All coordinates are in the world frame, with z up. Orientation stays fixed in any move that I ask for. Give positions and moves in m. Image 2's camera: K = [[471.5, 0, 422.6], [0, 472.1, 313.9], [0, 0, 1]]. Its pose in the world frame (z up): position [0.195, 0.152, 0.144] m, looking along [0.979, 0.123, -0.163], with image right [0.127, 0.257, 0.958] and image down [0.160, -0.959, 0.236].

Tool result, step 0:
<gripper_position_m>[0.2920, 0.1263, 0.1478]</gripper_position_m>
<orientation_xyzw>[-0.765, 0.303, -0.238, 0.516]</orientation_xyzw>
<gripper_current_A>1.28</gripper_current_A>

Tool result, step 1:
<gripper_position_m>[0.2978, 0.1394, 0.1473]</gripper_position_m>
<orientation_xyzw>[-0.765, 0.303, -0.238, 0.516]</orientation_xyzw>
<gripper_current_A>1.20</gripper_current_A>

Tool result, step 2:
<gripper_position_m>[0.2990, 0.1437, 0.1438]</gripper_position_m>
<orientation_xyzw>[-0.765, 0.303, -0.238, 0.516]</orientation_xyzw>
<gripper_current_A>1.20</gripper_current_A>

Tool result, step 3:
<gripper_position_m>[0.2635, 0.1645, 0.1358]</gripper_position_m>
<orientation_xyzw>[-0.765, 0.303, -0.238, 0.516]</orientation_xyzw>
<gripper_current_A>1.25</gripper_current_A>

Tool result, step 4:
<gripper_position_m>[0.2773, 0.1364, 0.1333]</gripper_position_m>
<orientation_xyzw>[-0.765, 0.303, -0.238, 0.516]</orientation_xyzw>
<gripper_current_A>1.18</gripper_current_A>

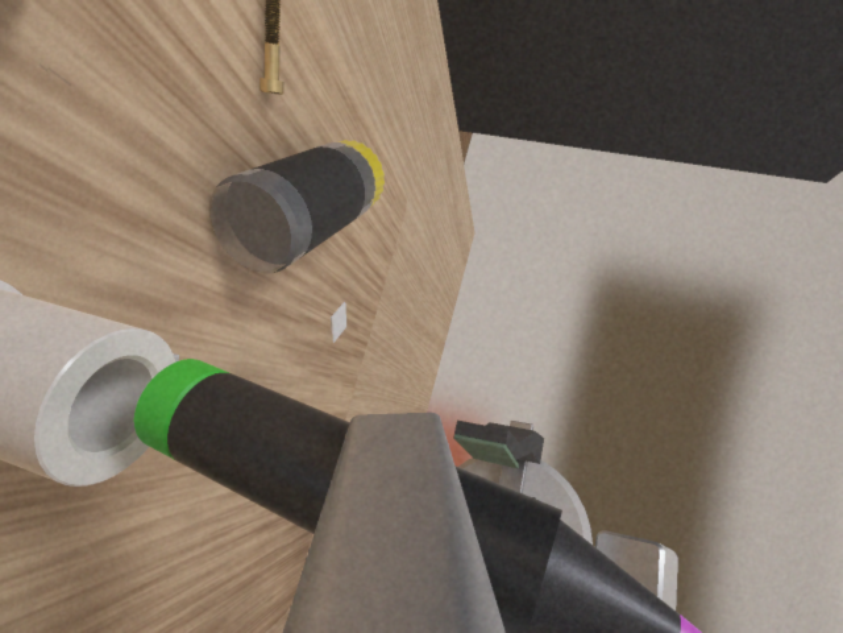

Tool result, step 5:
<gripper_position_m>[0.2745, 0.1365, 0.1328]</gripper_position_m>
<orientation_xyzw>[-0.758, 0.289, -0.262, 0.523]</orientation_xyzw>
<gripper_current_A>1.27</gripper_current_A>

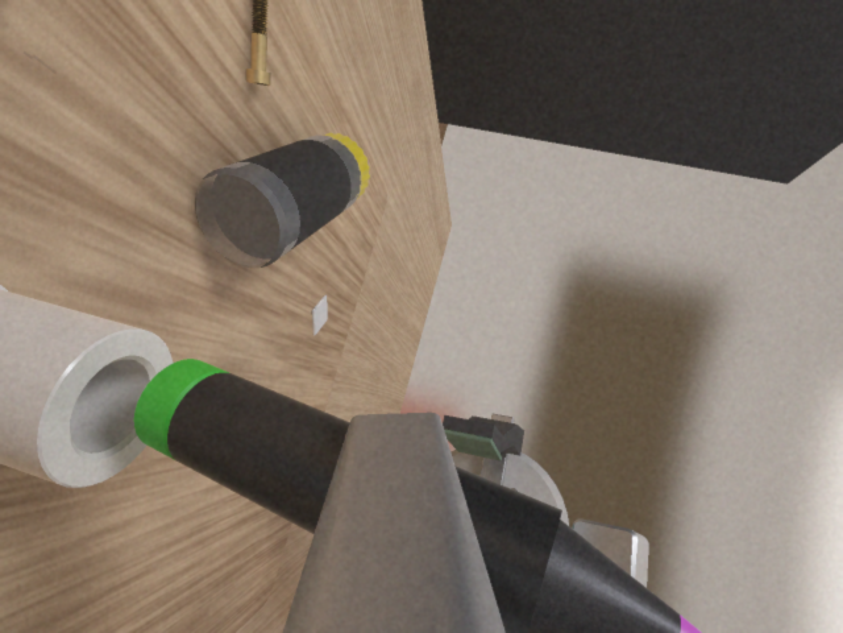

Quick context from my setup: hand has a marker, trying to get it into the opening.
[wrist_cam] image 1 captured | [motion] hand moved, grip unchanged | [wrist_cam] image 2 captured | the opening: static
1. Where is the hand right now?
[0.2745, 0.1365, 0.1328]

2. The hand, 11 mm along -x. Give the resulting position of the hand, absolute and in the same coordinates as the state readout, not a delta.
[0.2635, 0.1365, 0.1328]

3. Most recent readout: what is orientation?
[-0.758, 0.289, -0.262, 0.523]

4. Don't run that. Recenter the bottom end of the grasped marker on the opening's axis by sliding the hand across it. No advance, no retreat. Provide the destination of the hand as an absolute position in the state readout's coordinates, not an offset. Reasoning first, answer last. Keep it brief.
Now at [0.2745, 0.1365, 0.1328]
Move by [-0.0009, -0.0038, 0.0000]
x: 0.2745 - 0.0009 = 0.2736
y: 0.1365 - 0.0038 = 0.1327
z: 0.1328 + 0.0000 = 0.1328
Answer: [0.2736, 0.1327, 0.1328]
